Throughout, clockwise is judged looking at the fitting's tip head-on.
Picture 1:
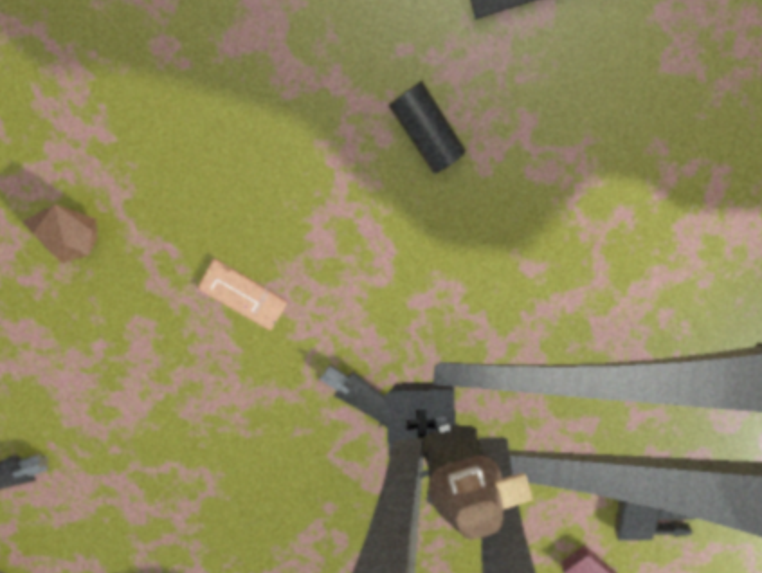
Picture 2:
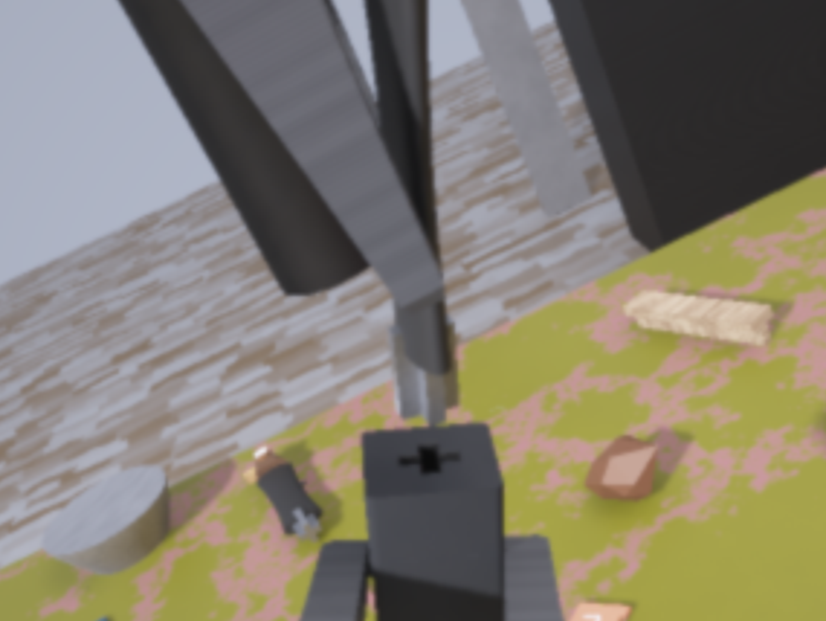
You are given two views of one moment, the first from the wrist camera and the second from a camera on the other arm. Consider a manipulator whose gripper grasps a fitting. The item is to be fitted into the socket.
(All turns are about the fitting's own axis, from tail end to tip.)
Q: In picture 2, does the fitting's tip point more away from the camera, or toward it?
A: away
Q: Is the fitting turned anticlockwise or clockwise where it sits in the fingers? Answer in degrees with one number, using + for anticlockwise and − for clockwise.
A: -14
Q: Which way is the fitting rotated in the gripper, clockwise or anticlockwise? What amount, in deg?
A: clockwise, 14°
